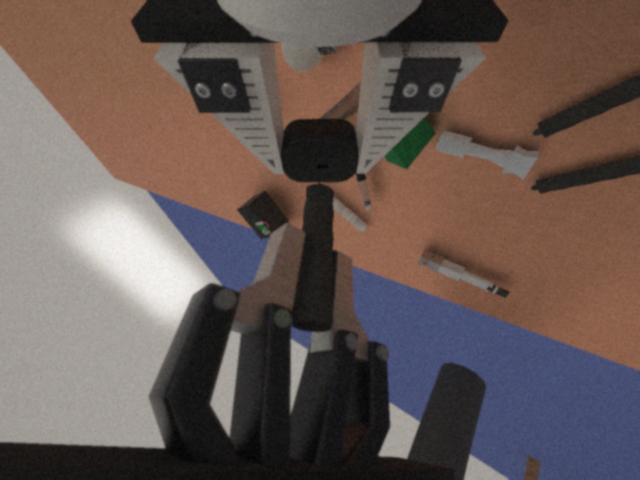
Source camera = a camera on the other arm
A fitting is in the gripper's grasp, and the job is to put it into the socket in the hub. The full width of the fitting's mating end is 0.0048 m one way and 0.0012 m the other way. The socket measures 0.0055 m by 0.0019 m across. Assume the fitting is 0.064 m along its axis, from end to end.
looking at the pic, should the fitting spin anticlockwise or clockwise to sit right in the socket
anticlockwise
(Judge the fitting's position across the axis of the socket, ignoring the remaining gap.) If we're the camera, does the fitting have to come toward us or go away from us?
toward us
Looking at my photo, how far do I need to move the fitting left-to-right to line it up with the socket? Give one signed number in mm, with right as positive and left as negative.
+1.2 mm
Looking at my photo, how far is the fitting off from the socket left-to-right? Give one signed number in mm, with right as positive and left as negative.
-1.2 mm
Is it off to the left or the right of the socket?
left
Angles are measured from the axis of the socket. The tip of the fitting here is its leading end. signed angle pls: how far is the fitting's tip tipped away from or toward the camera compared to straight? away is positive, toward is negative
+5°
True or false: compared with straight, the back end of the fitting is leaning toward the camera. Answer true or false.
true
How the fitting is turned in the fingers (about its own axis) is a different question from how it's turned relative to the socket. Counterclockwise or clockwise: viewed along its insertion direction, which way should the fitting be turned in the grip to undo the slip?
It should be turned clockwise in the grip.
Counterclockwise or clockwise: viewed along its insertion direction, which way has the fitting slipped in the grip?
It has slipped counterclockwise in the grip.
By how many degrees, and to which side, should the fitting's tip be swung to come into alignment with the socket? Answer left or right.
2 degrees, left
